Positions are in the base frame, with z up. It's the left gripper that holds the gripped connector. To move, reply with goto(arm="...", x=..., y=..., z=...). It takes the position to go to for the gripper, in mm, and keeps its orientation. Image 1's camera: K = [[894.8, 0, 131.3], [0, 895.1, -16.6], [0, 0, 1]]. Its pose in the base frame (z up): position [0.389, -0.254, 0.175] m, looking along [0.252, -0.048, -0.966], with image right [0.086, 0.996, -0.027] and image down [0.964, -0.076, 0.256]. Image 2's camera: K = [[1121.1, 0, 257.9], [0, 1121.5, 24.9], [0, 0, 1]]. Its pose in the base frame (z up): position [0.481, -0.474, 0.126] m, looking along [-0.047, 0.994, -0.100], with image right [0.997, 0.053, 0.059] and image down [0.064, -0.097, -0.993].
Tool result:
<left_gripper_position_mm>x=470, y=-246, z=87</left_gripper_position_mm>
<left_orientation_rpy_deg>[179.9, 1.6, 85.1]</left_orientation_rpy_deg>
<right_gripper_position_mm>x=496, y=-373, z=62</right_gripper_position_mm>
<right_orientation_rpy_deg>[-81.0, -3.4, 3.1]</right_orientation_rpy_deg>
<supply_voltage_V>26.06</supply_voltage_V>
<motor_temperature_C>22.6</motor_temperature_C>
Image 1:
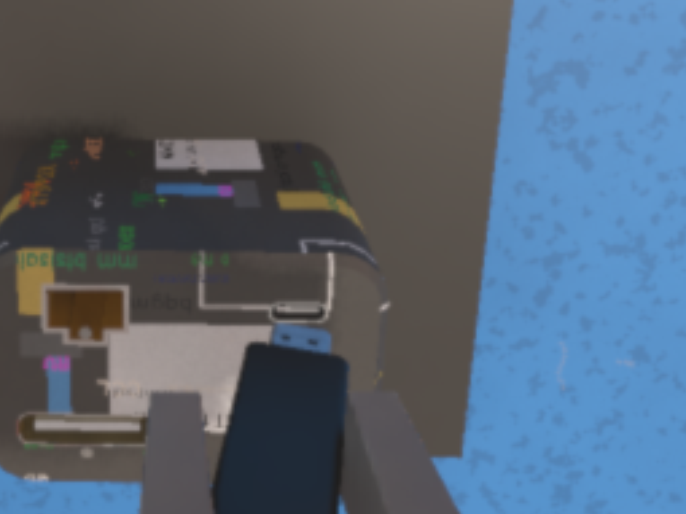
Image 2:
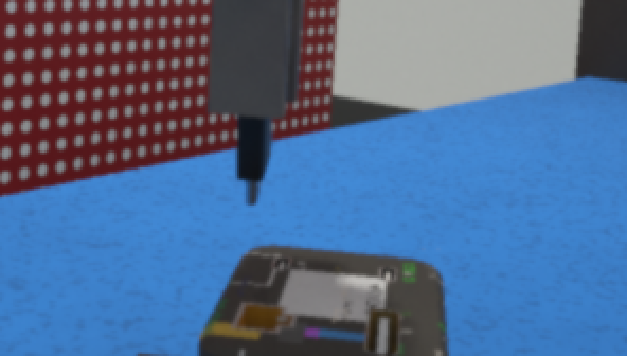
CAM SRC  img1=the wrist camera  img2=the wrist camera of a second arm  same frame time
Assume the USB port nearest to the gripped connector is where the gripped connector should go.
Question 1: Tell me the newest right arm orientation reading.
[-81.0, -3.4, 3.1]
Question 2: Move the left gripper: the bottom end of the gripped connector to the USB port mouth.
goto(arm="left", x=477, y=-244, z=73)
